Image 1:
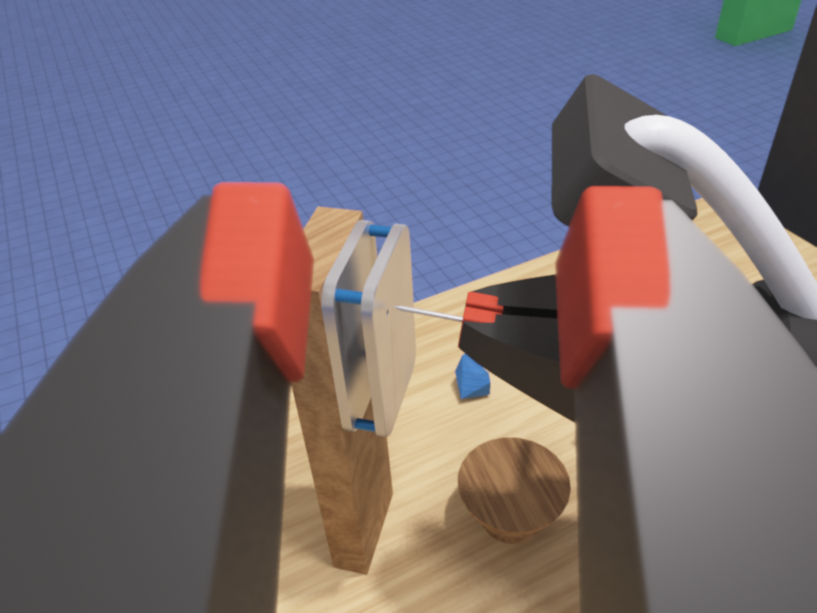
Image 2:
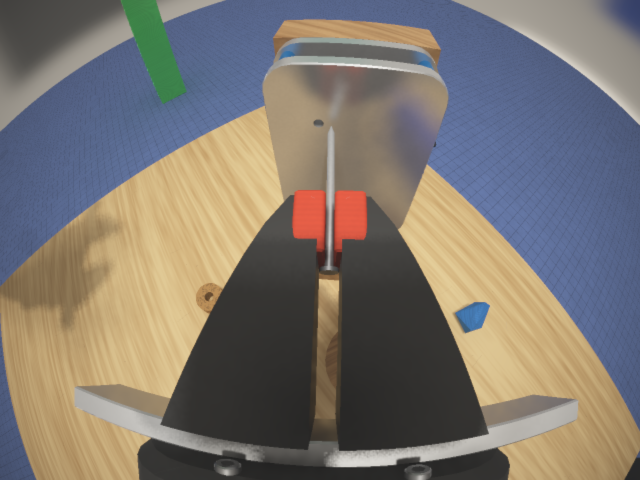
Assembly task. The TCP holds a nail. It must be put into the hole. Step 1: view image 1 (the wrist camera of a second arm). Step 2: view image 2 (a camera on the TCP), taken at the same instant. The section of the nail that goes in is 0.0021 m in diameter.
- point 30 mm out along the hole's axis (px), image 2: [306, 197]
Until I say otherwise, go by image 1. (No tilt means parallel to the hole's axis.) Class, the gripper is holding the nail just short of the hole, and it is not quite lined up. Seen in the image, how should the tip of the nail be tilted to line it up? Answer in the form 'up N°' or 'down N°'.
down 3°
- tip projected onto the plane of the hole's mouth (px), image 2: [331, 123]
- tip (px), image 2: [331, 126]
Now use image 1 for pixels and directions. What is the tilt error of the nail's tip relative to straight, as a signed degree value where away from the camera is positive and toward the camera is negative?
-8°
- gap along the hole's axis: 0.15 cm
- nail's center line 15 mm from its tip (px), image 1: [429, 313]
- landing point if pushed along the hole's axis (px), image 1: [390, 306]
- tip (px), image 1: [393, 306]
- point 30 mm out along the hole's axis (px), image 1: [460, 322]
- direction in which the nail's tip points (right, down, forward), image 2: [0.03, -0.93, 0.36]
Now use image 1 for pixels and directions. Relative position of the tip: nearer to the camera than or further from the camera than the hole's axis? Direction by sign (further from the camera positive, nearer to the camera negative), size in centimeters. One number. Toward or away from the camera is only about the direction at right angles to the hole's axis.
0.29
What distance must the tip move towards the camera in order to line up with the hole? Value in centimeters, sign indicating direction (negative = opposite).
0.29
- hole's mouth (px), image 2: [318, 123]
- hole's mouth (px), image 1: [387, 313]
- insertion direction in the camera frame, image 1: [-0.97, -0.13, 0.22]
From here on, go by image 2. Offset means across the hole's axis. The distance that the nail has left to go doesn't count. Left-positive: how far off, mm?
-4.1 mm
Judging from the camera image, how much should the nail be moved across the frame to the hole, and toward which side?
4.1 mm toward the left
